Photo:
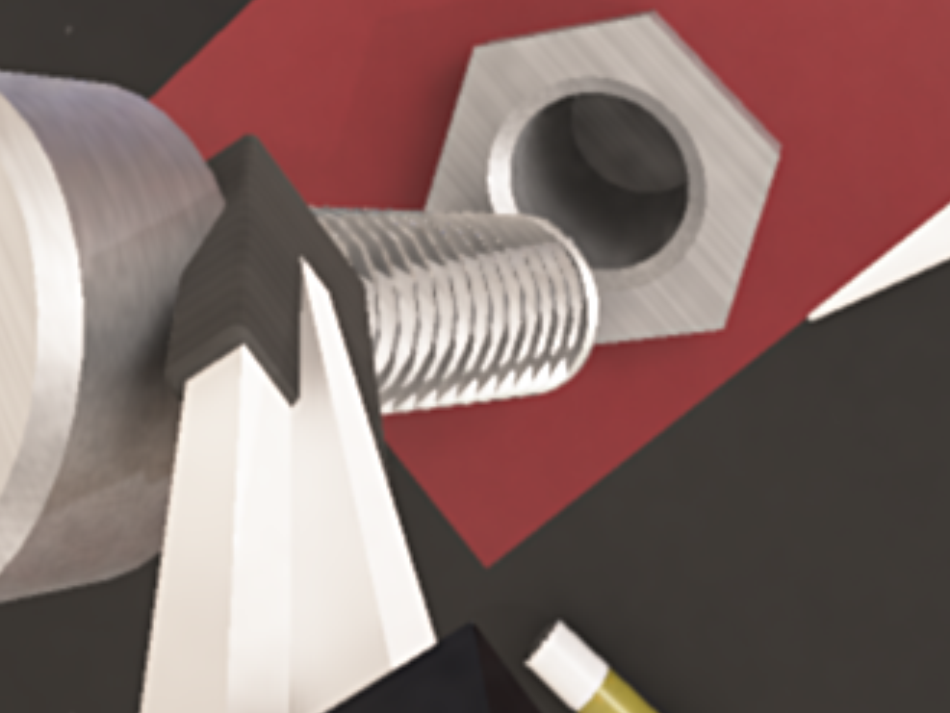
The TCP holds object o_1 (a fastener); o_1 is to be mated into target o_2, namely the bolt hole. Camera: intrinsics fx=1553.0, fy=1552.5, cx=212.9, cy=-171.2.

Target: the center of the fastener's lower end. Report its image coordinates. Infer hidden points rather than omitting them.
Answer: (523, 303)

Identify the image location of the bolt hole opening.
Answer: (594, 184)

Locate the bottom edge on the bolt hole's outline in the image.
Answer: (595, 274)

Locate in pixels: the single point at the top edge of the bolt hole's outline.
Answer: (594, 94)

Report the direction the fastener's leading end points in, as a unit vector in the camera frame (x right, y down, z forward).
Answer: [0.66, 0.20, 0.73]

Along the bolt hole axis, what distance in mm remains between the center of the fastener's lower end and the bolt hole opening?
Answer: Unclear when looking along the axis: probably 0 to 11 mm. A side view would help.

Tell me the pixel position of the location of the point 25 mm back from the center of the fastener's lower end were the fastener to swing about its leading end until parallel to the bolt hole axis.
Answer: (477, 368)

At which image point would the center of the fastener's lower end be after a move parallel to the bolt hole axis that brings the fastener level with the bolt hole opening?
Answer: (529, 295)

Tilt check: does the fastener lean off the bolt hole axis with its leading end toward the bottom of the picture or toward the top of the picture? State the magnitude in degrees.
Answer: down, 10 degrees

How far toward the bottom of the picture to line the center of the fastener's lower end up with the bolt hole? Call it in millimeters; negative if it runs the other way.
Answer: -13.3

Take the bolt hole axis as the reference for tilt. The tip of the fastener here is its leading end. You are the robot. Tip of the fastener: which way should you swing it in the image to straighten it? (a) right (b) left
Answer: b
